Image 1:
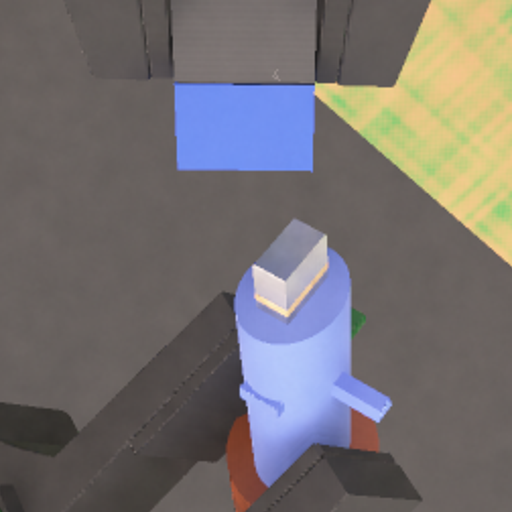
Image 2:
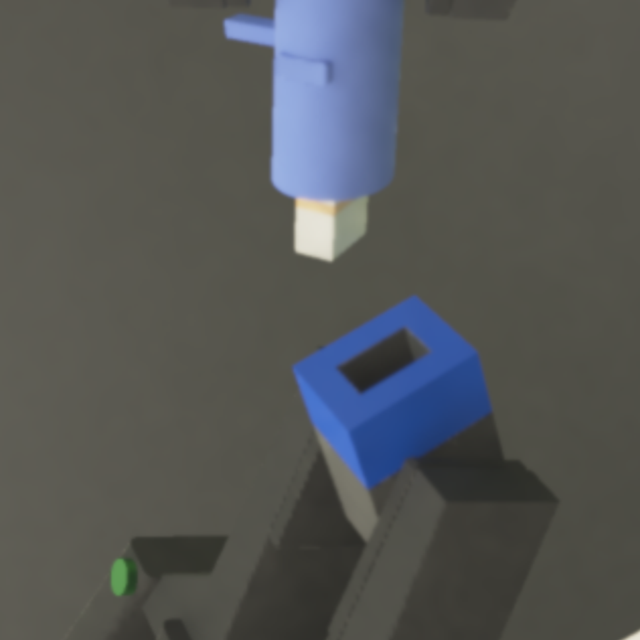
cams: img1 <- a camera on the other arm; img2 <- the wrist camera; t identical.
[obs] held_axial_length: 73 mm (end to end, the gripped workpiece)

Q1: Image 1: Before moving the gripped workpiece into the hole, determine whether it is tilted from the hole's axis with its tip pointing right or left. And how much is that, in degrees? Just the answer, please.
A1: 3° left

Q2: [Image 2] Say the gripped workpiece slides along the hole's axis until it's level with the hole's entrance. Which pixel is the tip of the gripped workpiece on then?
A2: (361, 340)

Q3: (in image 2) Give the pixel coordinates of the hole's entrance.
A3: (383, 359)

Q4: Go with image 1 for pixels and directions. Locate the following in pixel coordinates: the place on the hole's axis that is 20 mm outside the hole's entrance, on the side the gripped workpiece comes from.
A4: (249, 303)

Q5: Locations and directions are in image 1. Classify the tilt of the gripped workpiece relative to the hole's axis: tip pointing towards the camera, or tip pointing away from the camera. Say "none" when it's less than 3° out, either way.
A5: Towards

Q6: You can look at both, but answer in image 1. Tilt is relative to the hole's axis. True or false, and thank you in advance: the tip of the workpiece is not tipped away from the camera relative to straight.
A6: True

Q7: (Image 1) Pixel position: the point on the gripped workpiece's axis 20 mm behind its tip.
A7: (296, 357)

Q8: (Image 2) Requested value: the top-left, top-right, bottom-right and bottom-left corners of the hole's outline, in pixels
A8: (336, 367), (404, 327), (430, 351), (360, 393)

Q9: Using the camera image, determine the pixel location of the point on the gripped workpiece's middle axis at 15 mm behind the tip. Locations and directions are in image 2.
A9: (336, 98)

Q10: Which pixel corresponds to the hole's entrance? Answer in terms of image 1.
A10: (248, 130)

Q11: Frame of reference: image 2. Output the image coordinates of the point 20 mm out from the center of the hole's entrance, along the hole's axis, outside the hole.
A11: (335, 204)

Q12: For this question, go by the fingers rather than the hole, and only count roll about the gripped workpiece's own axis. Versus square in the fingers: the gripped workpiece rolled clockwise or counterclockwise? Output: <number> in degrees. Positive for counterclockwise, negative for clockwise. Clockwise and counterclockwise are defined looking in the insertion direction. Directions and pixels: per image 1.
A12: -27

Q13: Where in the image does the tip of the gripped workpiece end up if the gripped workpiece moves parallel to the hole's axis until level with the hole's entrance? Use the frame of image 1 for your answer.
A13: (291, 131)

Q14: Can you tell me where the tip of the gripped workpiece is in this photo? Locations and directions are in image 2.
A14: (331, 242)

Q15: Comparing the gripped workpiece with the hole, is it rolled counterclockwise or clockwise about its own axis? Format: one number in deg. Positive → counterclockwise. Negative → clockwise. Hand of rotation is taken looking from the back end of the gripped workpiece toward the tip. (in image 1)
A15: +35

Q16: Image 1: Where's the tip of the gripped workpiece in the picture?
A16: (289, 249)
